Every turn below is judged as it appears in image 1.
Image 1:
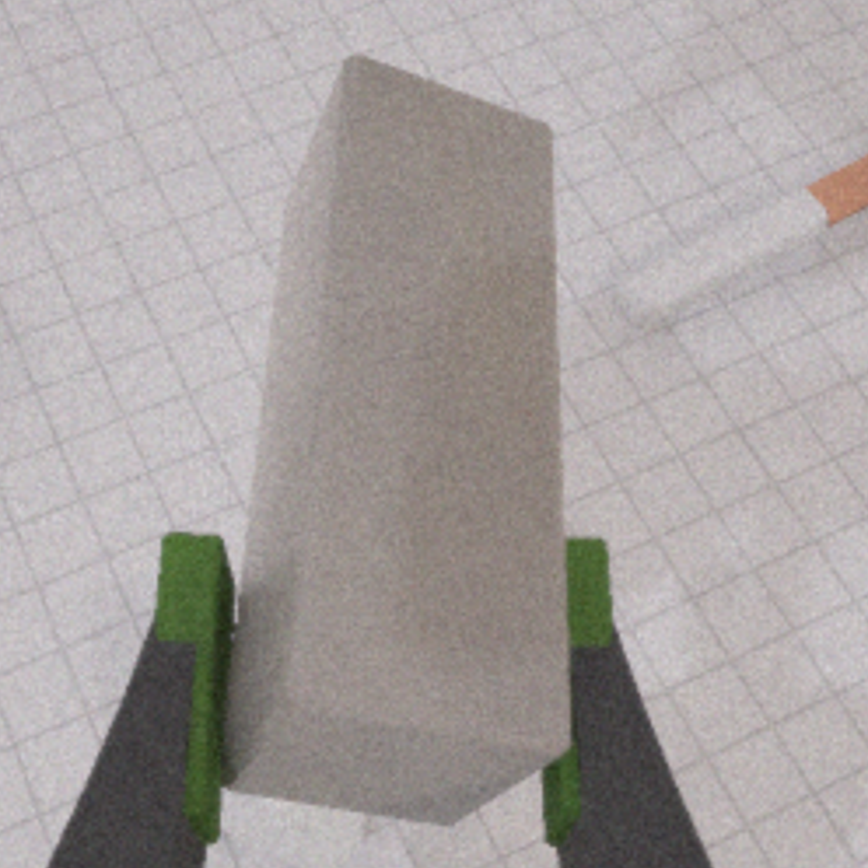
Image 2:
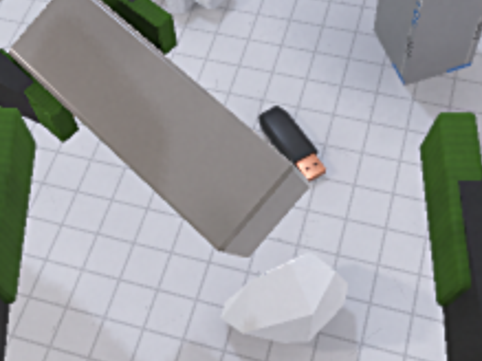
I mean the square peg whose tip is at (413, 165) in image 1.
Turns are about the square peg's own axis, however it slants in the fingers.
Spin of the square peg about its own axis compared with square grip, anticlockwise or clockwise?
Clockwise
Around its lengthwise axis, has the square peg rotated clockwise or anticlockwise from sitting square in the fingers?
Clockwise
